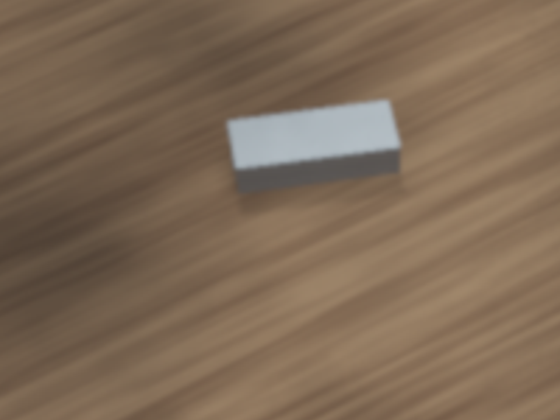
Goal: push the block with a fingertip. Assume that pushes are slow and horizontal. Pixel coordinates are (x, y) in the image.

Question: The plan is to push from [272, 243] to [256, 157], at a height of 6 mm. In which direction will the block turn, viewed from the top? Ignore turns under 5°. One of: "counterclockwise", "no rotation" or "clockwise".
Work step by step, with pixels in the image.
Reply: In the image, it goes mostly up.
The center of mass is at [313, 146].
The push's line passes left of the center of mass.
Pushing up, left of the center of mass, turns it clockwise.
Answer: clockwise
